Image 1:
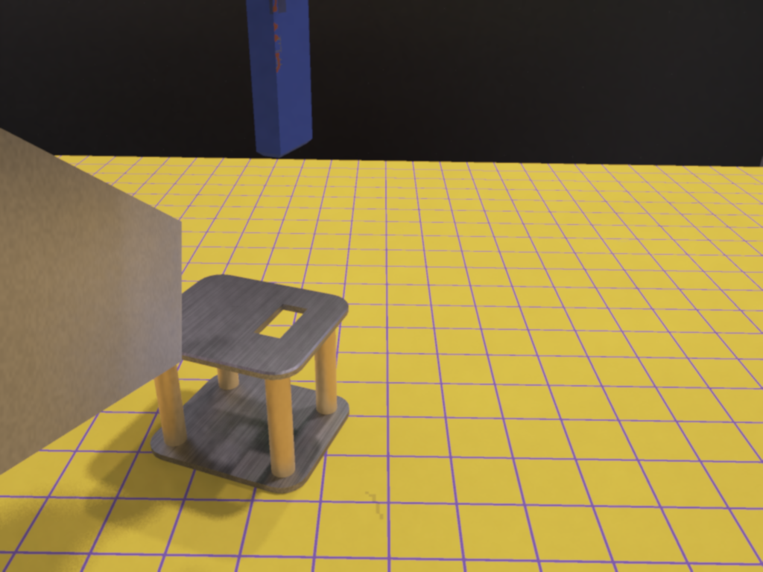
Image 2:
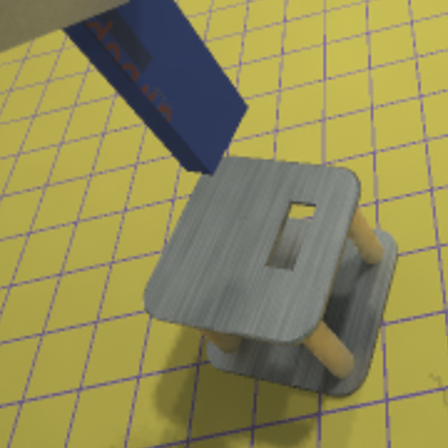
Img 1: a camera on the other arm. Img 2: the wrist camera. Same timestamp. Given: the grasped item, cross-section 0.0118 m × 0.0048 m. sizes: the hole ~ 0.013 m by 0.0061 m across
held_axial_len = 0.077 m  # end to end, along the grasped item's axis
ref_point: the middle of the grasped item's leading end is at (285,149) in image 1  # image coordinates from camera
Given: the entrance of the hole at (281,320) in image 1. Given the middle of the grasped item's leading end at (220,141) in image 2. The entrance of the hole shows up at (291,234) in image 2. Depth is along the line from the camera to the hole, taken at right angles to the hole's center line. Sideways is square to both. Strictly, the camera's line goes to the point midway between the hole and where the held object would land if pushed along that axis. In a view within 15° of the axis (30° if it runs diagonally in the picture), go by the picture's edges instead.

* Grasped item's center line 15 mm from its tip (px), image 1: (281,63)
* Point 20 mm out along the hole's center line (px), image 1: (276,233)
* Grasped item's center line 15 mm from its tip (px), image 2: (175,83)
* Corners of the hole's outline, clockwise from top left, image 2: (290,200), (316,204), (293,270), (264,266)
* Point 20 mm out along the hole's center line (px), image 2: (250,182)
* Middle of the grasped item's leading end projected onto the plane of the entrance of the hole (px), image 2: (306,250)
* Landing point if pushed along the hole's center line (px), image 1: (294,330)

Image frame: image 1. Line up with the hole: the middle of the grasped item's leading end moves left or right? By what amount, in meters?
0.003 m left

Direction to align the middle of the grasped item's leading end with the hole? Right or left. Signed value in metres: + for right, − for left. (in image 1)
-0.003

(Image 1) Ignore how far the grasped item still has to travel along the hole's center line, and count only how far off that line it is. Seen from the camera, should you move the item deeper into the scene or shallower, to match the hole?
Deeper

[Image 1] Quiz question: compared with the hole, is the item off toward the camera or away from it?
Toward it
